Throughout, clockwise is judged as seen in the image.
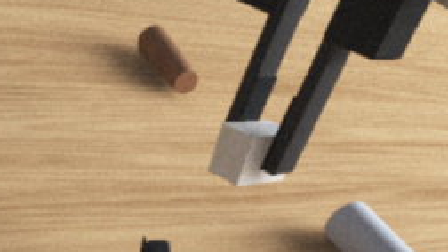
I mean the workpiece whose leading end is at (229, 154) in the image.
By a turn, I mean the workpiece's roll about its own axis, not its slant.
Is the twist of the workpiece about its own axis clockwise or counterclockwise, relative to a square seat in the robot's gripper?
Counterclockwise
